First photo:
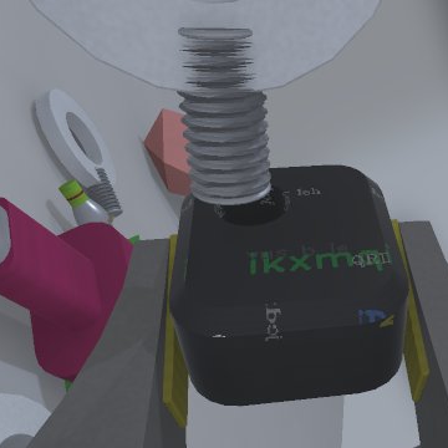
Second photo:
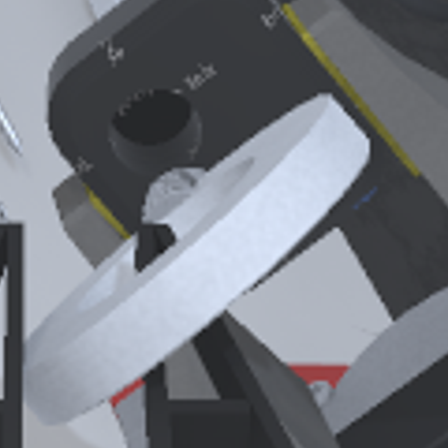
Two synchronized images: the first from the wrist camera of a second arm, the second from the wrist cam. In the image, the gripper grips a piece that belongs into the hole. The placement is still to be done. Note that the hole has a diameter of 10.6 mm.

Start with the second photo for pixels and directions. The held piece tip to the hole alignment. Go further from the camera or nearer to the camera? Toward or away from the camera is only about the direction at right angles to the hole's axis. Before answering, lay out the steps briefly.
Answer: The second photo: leading end at (188, 209), hole at (156, 133)
The first photo: leading end at (232, 190), hole at (252, 203)
Let g be the gap along the axis, d the offset away from the second photo's camera, and s the offset to the right in the second photo
s ≈ 1.7 mm
In the second photo it looks 9.1 mm out along the axis: 0.28 g + 0.96 d - 0.01 s = 9.1
In the first photo it looks 1.9 mm out along the axis: 0.83 g - 0.48 d - 0.28 s = 1.9
Solving: g = 7.1 mm, d = 7.4 mm
Answer: Nearer
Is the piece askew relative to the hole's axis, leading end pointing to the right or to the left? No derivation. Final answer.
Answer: Right
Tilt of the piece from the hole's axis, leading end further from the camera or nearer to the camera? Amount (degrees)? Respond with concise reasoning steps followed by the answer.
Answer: If it were straight, the piece would be seen about 19° from end-on
It's seen about 8° from end-on
Its back end leans 19 - 8 = 11° nearer to the camera, so its leading end points further from the camera
Answer: Further, 11°
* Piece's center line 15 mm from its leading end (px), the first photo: (219, 62)
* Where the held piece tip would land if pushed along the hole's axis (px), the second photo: (184, 189)
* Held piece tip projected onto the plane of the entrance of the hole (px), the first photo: (239, 236)
